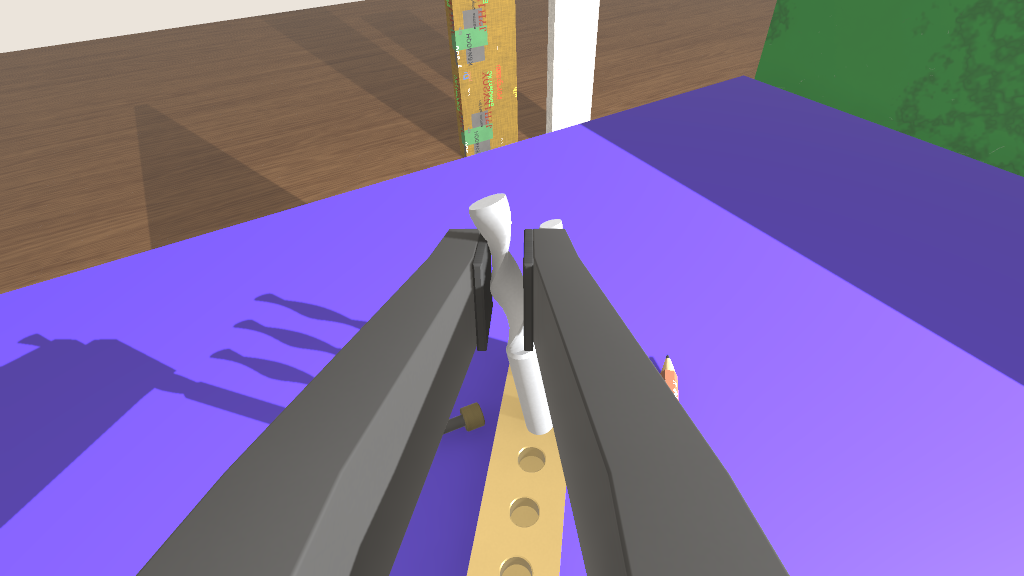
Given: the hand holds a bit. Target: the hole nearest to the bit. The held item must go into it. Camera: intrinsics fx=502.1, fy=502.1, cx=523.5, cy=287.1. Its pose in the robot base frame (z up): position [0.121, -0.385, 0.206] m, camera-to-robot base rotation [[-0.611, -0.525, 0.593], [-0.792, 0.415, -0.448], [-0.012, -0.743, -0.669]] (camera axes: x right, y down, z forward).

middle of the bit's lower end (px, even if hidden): [540, 424]
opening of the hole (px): [531, 458]
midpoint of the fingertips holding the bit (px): [508, 268]
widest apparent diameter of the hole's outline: 27 px
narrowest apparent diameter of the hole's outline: 25 px
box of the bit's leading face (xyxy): [529, 415, 551, 434]
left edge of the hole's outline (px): [517, 458]
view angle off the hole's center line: 29 degrees
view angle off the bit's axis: 35 degrees
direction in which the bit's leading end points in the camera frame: [0.16, 0.75, 0.64]
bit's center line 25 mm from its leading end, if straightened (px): [541, 379]
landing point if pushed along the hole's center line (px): [539, 463]

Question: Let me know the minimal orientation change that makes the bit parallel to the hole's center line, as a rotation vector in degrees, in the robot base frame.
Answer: [6, -7, 0]

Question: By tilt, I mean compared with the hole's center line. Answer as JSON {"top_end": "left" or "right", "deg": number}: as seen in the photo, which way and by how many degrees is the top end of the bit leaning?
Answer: {"top_end": "left", "deg": 9}

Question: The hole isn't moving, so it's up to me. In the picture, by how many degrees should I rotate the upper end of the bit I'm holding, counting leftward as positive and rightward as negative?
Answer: -9°

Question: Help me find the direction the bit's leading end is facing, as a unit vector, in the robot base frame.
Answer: [-0.12, -0.10, -0.99]

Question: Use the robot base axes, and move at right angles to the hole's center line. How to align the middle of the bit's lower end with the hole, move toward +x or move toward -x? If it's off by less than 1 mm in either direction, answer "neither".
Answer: +x

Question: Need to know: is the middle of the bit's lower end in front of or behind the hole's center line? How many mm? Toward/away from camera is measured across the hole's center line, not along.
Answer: in front, 1.7 mm

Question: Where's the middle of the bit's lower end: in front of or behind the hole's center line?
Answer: in front

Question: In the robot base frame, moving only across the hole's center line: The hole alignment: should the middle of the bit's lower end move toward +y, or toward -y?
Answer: +y

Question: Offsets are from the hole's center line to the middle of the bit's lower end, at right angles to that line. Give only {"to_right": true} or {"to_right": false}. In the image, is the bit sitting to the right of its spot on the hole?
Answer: {"to_right": true}

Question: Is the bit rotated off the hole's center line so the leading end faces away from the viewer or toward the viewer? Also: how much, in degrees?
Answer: toward, 2 degrees

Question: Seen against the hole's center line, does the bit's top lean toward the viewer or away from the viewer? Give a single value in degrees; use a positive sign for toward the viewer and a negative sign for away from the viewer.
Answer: -2
